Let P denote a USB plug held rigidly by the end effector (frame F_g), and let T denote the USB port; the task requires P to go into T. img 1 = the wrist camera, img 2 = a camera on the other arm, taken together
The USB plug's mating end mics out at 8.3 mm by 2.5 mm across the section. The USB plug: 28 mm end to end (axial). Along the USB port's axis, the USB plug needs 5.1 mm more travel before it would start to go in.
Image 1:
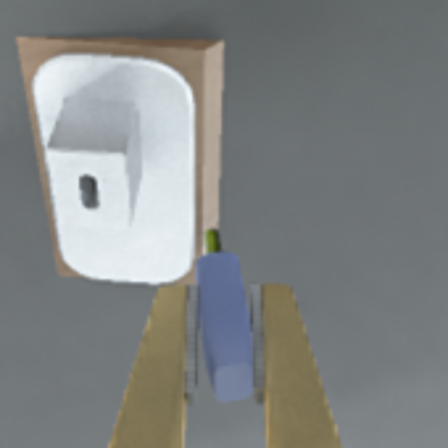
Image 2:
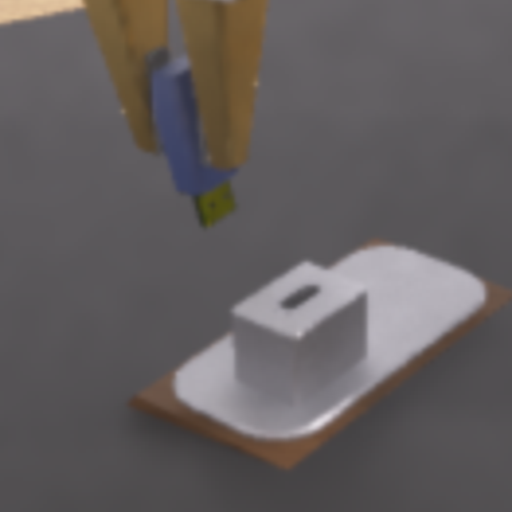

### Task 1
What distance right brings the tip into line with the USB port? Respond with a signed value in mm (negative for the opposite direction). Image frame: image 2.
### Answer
13.0
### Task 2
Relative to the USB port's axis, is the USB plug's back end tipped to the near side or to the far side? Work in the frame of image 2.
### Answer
Far side
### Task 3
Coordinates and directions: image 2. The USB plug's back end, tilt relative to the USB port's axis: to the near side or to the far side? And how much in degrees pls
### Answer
5.1 deg to the far side
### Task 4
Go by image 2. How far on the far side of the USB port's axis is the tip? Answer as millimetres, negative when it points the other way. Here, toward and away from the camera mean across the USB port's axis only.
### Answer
18.5
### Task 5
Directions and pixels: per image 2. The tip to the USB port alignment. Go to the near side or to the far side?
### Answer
Near side
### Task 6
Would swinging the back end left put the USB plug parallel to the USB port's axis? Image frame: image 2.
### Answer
No
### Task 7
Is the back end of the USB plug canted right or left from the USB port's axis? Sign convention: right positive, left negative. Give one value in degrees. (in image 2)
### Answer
-11.4
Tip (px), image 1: (211, 243)
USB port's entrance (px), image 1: (89, 192)
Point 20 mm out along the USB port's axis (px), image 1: (62, 286)
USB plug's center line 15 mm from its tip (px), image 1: (222, 312)
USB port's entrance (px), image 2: (300, 297)
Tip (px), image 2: (218, 217)
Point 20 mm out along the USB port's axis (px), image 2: (298, 188)
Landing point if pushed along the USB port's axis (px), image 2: (220, 243)
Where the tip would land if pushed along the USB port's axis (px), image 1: (214, 221)
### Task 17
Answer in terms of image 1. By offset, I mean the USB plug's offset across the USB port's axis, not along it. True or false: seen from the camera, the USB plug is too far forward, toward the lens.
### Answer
False
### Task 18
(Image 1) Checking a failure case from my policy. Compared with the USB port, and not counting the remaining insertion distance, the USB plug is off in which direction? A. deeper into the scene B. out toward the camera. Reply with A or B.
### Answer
A
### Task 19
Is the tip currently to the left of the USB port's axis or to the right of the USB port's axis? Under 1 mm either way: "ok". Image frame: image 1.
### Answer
Right
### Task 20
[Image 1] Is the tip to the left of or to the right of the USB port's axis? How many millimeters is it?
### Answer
22.6 mm right
